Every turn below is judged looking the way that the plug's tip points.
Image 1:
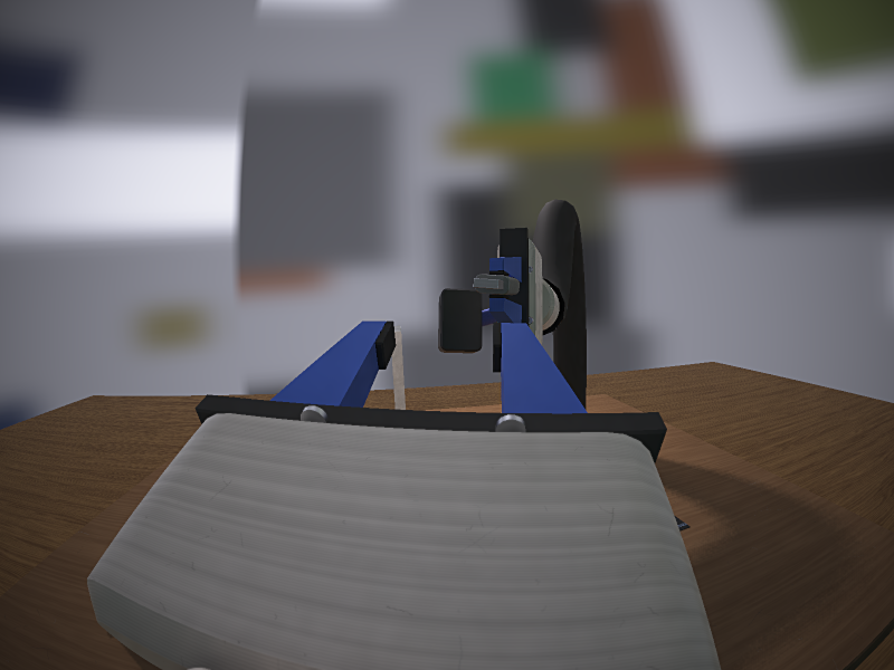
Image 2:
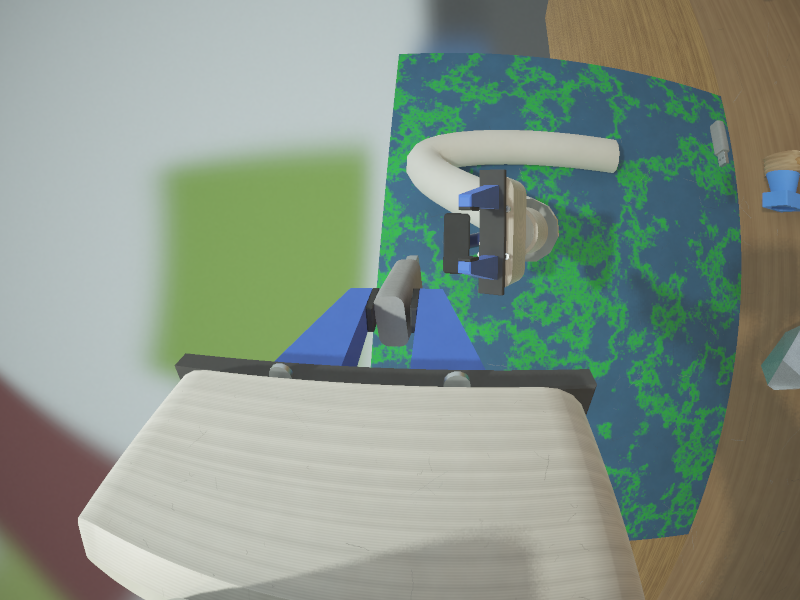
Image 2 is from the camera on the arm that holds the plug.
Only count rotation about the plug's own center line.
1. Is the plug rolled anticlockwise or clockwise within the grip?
Anticlockwise
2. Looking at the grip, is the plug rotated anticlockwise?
Yes
